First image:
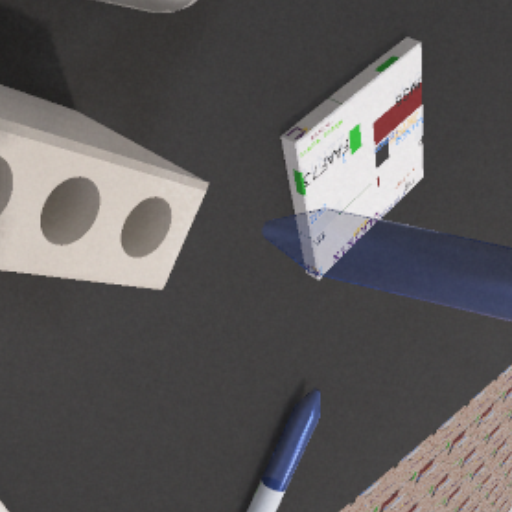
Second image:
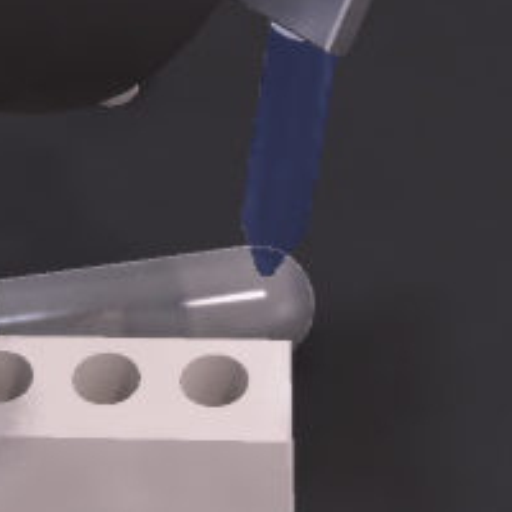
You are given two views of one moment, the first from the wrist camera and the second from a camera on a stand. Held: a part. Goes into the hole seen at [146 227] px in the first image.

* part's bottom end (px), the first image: (266, 229)
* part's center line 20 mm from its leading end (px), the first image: (366, 251)
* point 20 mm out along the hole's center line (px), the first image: (218, 273)
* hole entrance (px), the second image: (214, 380)
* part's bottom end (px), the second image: (265, 271)
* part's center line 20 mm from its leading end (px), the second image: (280, 177)
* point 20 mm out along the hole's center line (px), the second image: (210, 306)
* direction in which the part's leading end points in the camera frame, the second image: [-0.10, 0.89, 0.45]
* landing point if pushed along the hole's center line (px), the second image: (267, 341)
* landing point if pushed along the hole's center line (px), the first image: (197, 190)

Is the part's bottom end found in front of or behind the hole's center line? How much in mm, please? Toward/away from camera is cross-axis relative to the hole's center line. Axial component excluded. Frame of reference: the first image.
7.6 mm behind

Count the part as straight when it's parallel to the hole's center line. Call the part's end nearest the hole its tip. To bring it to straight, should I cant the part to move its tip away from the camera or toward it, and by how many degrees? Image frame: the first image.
Tip away from the camera, 6°

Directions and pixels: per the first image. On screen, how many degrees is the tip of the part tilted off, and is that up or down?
15°, down

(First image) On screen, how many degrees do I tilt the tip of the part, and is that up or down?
15°, up
